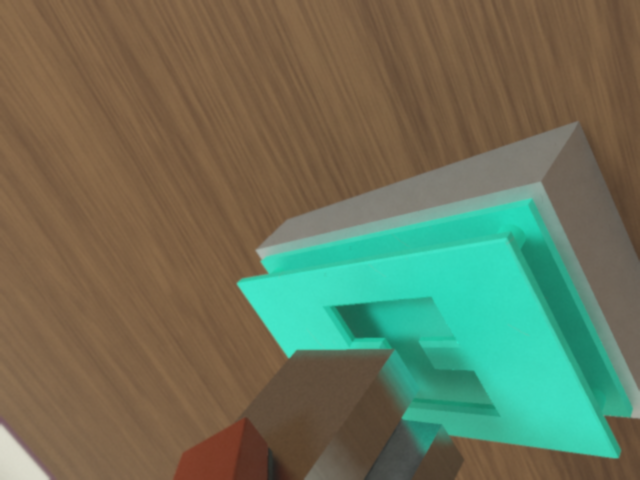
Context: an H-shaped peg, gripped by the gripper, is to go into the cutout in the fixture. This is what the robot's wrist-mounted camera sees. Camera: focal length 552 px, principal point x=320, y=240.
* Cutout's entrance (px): x=406, y=358
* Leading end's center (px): x=375, y=401
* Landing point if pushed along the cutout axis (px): x=404, y=358
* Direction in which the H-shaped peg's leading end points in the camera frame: [0.56, -0.57, 0.60]
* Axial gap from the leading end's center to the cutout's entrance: 13 mm

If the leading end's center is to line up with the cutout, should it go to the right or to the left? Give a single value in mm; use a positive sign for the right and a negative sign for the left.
0
